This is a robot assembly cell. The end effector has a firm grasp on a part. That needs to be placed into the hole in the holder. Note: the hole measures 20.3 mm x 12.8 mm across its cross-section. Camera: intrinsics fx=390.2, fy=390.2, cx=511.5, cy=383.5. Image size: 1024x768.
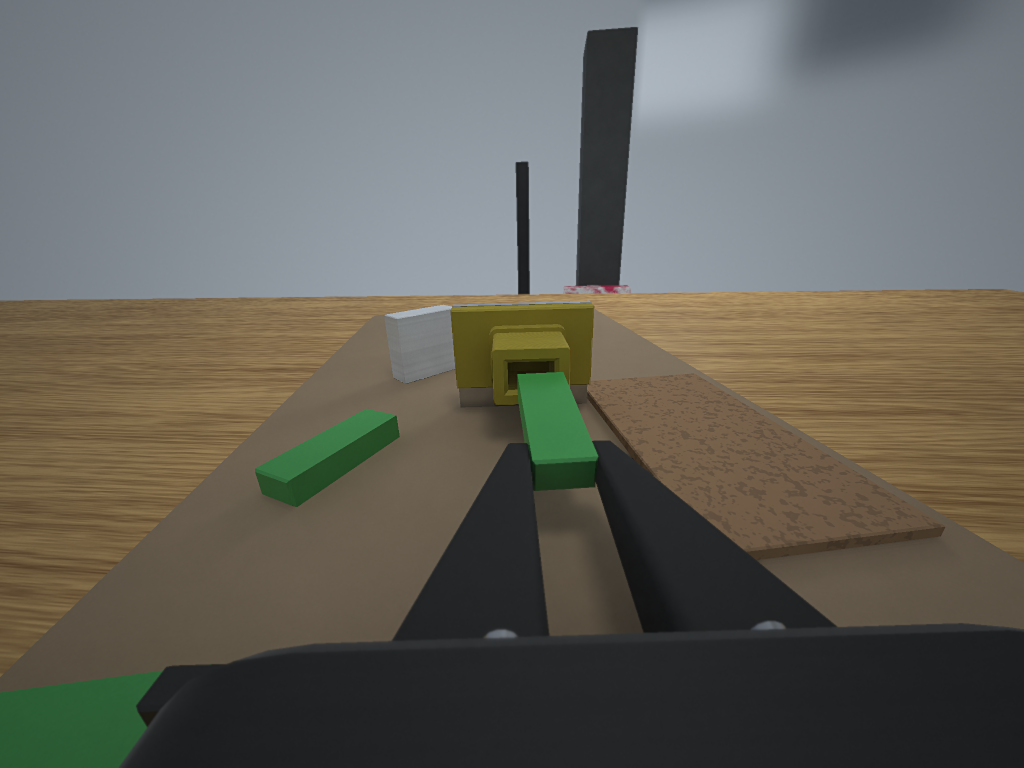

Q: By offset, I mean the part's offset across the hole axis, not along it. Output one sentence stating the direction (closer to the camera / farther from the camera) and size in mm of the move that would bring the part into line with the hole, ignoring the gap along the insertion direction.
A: Move it 2.9 mm closer to the camera.

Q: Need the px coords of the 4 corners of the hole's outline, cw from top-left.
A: (507, 363), (555, 362), (554, 390), (508, 391)

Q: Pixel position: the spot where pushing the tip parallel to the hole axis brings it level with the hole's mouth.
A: (539, 381)

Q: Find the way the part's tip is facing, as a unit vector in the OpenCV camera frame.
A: [-0.06, -0.46, 0.88]

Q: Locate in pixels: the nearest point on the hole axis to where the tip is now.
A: (531, 379)

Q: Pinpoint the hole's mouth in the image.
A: (531, 377)

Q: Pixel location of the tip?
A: (539, 384)

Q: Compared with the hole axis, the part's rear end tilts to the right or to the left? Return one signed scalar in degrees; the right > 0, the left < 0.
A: +2

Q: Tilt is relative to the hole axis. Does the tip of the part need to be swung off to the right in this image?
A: Yes.

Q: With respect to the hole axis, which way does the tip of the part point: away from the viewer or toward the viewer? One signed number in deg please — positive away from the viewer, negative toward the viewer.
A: -6

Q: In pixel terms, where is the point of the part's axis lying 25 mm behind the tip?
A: (548, 415)

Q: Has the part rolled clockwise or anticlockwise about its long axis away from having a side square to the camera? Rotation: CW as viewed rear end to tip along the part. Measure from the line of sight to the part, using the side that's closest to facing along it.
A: clockwise
